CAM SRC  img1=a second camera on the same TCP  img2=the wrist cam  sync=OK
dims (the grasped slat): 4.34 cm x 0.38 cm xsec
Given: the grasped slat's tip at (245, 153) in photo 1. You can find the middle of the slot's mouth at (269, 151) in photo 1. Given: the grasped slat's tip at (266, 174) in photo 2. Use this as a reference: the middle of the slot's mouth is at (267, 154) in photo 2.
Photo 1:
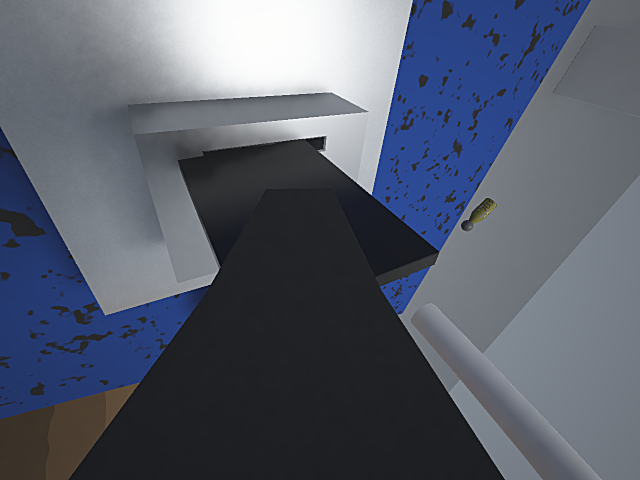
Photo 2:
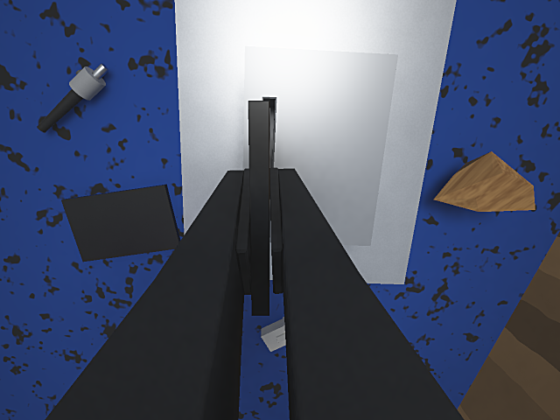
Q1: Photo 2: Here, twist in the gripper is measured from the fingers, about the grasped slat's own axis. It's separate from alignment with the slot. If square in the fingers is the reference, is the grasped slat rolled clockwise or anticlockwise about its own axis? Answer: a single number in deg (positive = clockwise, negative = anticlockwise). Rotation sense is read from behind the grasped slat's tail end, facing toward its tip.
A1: 2

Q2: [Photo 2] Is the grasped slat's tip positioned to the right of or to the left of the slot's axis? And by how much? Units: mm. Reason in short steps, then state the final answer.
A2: Tip at (266, 174), slot at (267, 154)
Gap along the axis ≈ 0.1 mm
Pushed straight in, it lands at (266, 174)
Its miss has a component of 1.5 px to the left
Scale that way ≈ 2.32 px/mm
Offset = 1.5 / 2.32 = 0.6 mm
Answer: left, 0.6 mm

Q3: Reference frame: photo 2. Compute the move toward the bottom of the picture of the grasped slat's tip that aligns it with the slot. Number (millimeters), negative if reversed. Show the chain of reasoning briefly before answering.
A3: Tip at (266, 174), slot at (267, 154)
Gap along the axis ≈ 0.1 mm
Pushed straight in, it lands at (266, 174)
Its miss has a component of 19.9 px toward the bottom of the picture
Scale that way ≈ 2.34 px/mm
Offset = 19.9 / 2.34 = 8.5 mm
Answer: -8.5

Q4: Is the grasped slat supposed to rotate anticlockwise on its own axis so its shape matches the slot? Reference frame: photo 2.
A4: no
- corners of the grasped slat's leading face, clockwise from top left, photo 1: (177, 159), (303, 138), (303, 148), (180, 171)
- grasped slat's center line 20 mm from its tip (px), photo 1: (267, 180)
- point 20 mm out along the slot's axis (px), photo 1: (292, 176)
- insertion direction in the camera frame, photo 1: [-0.46, -0.58, 0.67]
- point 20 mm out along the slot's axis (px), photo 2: (266, 157)
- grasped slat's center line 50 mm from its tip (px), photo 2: (262, 199)
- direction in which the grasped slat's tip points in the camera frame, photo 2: [-0.01, -0.25, 0.97]
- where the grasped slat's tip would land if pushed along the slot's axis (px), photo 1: (245, 153)
